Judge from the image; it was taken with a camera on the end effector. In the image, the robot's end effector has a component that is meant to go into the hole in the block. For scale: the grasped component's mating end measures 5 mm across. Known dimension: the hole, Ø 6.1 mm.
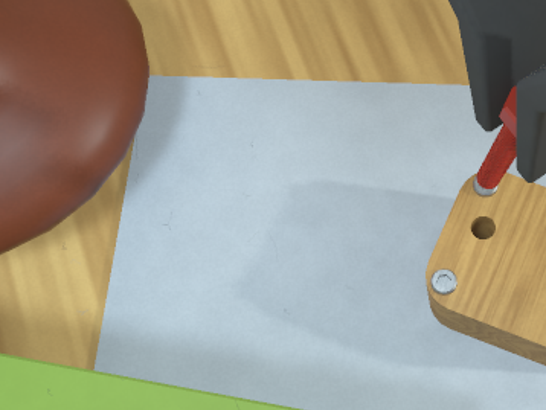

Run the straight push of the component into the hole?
Not yet. Swing the component's top 9.6 degrees to the left, pivoting on its tip. Then push it straight in.
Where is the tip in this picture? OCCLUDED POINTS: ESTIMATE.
x=487, y=178
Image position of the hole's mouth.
x=483, y=227
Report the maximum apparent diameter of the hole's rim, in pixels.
25 px
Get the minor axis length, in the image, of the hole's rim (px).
23 px
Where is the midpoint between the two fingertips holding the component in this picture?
x=535, y=127
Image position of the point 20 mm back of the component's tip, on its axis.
x=510, y=140
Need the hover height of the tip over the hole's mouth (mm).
30.4 mm
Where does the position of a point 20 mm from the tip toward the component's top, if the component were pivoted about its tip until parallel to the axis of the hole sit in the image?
x=492, y=134
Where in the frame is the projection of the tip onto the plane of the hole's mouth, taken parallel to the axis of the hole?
x=483, y=227
